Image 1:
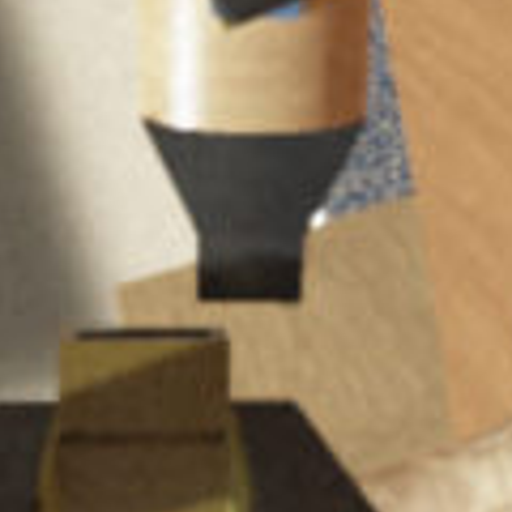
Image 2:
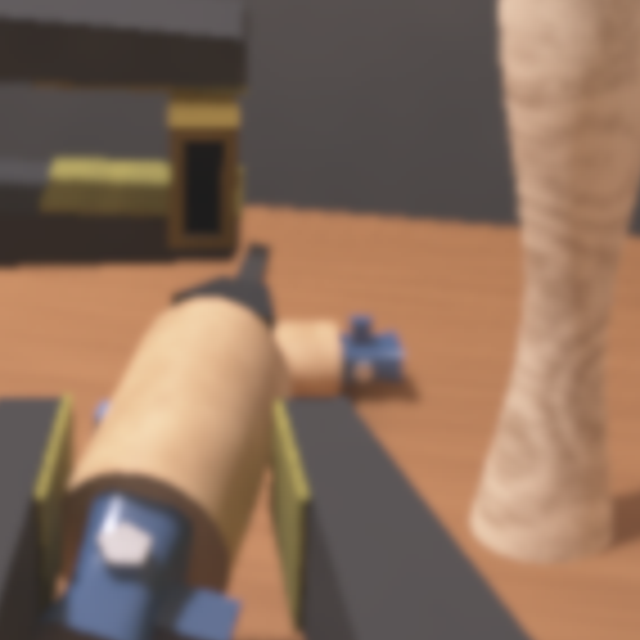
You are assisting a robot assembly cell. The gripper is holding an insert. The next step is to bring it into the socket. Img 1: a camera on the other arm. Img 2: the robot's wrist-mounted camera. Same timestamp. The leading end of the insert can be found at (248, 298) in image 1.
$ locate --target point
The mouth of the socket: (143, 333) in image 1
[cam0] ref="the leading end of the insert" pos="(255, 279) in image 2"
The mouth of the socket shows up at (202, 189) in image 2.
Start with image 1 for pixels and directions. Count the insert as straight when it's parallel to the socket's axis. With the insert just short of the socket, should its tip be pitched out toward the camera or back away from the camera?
Out toward the camera

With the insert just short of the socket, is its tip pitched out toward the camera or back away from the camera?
Back away from the camera

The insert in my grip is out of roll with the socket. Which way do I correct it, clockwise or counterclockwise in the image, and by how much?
Counterclockwise, by 5°.

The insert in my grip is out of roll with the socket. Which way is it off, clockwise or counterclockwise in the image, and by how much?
Clockwise, by 5°.

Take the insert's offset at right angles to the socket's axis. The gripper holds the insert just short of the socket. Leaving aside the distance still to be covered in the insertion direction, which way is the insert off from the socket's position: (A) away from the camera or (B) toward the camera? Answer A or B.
A

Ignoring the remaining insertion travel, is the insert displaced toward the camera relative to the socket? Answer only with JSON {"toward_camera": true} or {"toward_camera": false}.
{"toward_camera": false}

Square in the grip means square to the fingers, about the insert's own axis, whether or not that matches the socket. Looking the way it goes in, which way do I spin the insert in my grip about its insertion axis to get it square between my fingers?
Counterclockwise

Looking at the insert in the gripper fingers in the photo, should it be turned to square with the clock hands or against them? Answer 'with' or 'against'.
against
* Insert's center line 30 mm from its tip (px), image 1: (253, 40)
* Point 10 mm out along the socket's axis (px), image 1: (142, 242)
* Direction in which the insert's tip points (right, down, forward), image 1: [0.02, 0.94, 0.35]
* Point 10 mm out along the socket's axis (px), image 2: (204, 231)
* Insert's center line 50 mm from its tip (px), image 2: (140, 555)
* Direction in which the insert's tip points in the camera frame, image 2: [0.28, -0.48, 0.83]
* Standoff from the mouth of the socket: 2.6 mm
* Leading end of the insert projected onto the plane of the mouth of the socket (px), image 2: (254, 268)
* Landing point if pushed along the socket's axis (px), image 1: (248, 320)

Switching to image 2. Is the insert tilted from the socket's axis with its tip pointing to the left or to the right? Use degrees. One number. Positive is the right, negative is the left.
+16

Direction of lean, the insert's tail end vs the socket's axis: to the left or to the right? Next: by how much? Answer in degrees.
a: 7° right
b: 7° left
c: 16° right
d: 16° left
d
